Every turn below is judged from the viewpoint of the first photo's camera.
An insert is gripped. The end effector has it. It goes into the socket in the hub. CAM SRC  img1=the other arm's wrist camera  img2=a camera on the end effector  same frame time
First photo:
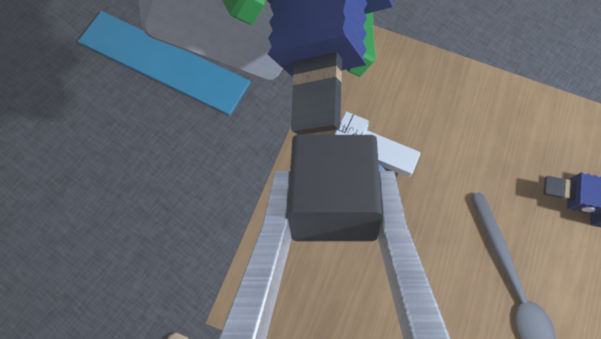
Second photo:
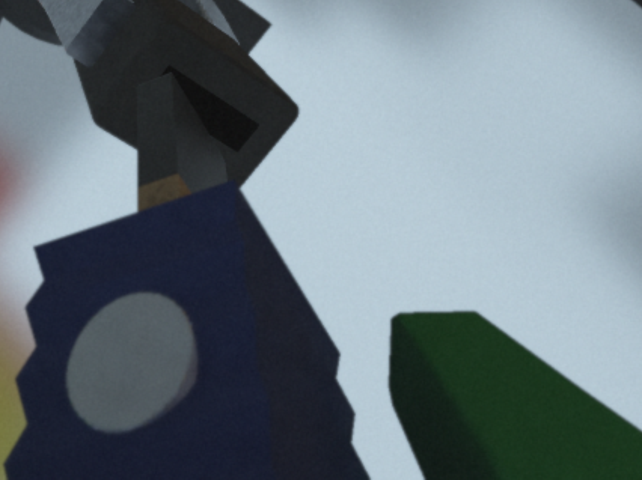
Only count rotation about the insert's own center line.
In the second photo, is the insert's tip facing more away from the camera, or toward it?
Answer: away

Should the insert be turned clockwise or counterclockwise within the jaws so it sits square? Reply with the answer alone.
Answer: counterclockwise
